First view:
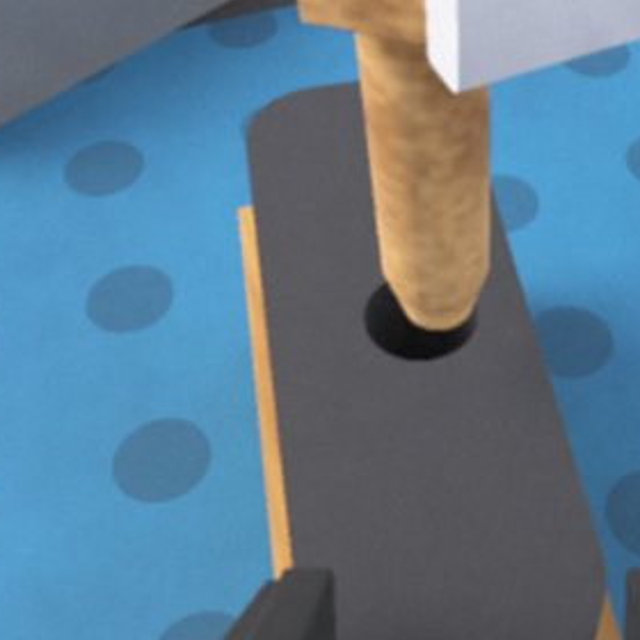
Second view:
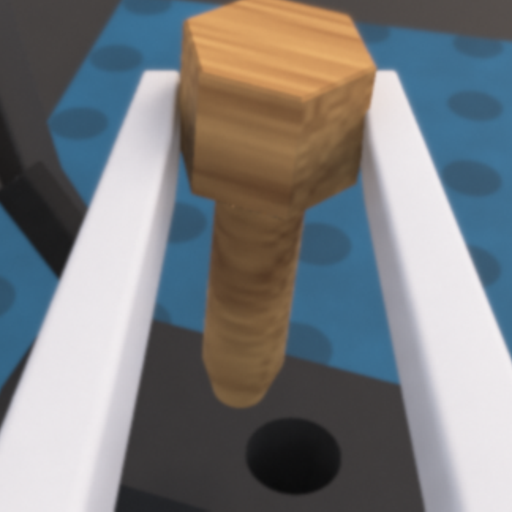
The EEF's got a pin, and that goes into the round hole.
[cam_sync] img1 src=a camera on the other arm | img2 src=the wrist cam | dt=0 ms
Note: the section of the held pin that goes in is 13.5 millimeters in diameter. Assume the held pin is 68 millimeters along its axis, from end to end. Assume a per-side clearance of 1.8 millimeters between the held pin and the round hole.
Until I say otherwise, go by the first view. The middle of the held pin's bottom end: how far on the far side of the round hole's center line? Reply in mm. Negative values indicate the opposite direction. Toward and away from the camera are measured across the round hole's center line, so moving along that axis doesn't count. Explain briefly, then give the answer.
The first view: tip at [438, 303], round hole at [421, 314]
The second view: tip at [239, 387], round hole at [293, 455]
Let g be the gap along the axis, d the offset away from the first view's camera, and s the offset to the right in the first view
s ≈ 2.5 mm
In the first view it looks 1.3 mm out along the axis: 0.62 g + 0.79 d - 0.01 s = 1.3
In the second view it looks 10.1 mm out along the axis: 0.64 g - 0.26 d - 0.72 s = 10.1
Solving: g = 14.6 mm, d = -9.8 mm
Final answer: -9.8
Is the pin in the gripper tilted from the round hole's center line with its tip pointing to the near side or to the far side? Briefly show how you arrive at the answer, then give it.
Tip at [438, 303]
30 mm back along its center line: [427, 120]
If it were straight, that would be at [429, 129]
The difference has a component of 9.7 px to the far side
At about 6.28 px/mm, that's 9.7 / 6.28 = 1.5 mm
Its tail end leans asin(1.5 / 30) = 3° that way, so its tip points to the near side
Final answer: Near side
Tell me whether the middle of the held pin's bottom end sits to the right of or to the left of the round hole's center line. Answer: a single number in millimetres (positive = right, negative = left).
+2.5
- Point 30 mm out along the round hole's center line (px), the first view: [410, 166]
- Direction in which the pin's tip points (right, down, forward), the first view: [0.01, 0.63, 0.77]
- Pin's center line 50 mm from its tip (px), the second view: [266, 150]
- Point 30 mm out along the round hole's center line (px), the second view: [304, 331]
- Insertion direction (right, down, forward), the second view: [-0.05, 0.82, 0.57]
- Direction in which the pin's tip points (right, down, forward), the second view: [-0.09, 0.81, 0.58]
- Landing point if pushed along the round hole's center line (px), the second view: [236, 444]
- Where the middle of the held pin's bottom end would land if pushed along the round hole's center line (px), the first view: [442, 367]
